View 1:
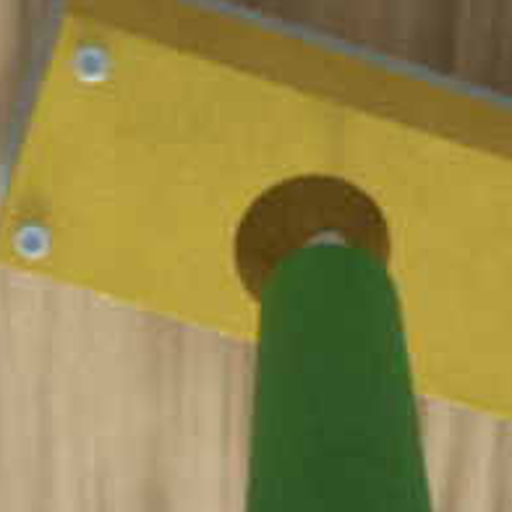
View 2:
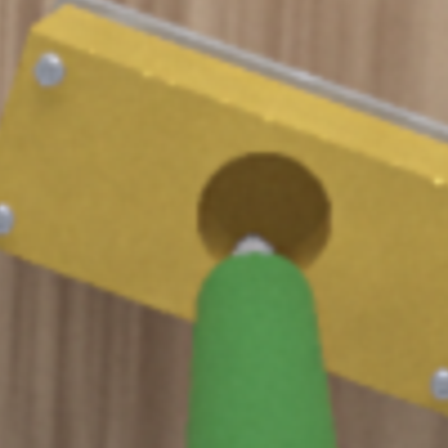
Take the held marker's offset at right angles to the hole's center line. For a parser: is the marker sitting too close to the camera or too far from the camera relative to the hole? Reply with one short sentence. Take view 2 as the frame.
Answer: It is too far from the camera.
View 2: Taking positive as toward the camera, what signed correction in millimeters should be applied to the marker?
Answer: +4 mm
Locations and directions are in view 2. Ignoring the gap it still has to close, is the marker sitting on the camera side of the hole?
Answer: No
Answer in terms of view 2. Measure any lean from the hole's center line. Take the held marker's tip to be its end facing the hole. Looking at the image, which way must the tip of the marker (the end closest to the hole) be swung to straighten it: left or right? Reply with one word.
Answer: right
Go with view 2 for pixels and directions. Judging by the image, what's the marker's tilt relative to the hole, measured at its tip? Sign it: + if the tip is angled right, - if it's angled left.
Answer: -4°
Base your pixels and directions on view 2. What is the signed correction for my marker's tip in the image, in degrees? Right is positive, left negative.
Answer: 4°
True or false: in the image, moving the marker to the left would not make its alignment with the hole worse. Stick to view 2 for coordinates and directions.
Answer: False
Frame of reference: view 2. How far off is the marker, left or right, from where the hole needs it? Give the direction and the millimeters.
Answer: 1 mm left
